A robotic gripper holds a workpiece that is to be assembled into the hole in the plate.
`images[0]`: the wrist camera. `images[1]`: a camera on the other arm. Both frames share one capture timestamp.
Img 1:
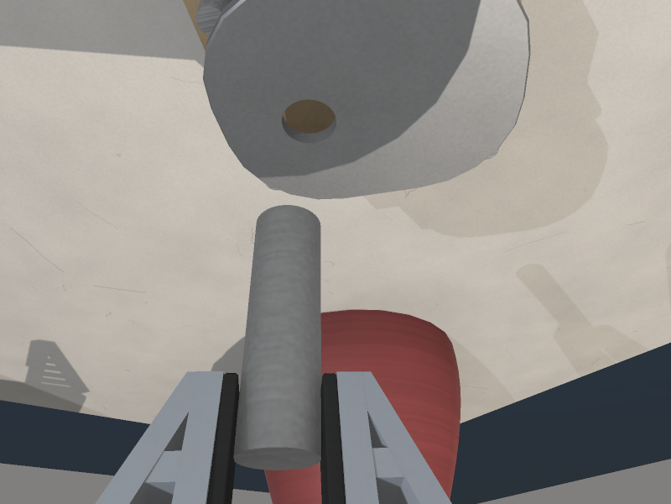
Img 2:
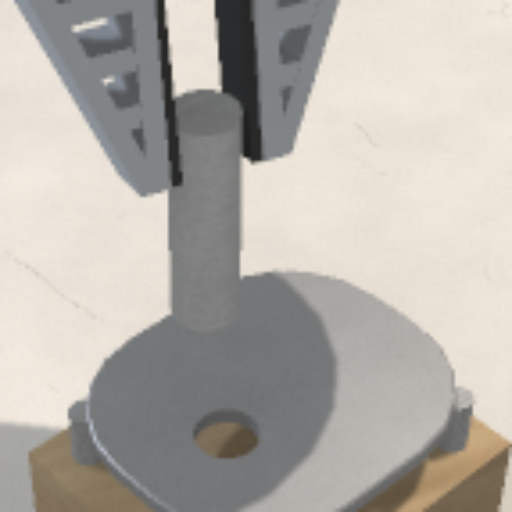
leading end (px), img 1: [288, 226]
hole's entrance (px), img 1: [309, 122]
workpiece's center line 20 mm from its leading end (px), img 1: [282, 346]
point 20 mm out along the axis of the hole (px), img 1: [307, 201]
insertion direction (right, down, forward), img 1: [-0.02, -0.79, 0.61]
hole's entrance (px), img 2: [227, 433]
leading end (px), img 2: [205, 307]
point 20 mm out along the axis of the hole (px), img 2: [227, 339]
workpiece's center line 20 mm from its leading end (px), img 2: [204, 196]
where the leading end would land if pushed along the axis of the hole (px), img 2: [206, 434]
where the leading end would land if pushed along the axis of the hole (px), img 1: [293, 115]
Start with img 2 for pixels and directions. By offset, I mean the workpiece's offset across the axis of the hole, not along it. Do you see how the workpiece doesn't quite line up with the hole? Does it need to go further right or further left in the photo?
It needs to go further right.
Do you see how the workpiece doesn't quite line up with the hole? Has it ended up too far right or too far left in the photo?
It's ended up too far left.
